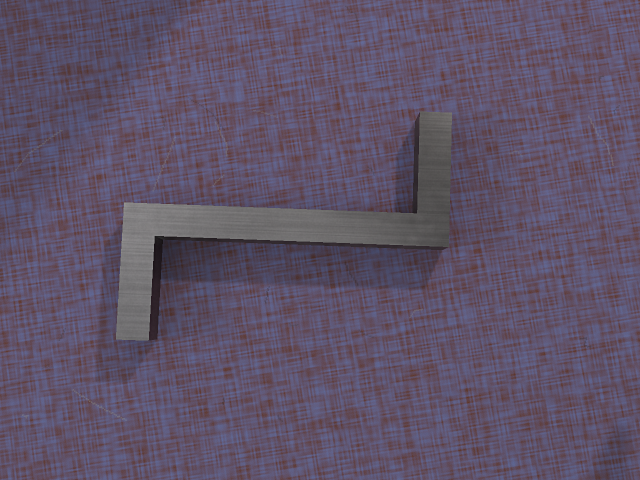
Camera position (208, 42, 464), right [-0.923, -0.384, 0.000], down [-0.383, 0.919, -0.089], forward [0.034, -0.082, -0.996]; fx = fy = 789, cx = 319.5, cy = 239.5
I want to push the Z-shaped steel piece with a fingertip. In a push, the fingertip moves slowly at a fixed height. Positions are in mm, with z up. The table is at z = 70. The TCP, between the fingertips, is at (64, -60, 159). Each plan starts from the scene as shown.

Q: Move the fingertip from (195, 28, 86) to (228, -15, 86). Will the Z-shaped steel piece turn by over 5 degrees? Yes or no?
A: Yes

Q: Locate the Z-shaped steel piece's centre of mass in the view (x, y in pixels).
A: (286, 226)

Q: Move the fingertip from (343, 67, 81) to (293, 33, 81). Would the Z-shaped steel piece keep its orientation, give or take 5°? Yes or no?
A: Yes

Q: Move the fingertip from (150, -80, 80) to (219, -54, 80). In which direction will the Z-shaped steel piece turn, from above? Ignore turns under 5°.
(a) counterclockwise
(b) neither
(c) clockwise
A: a
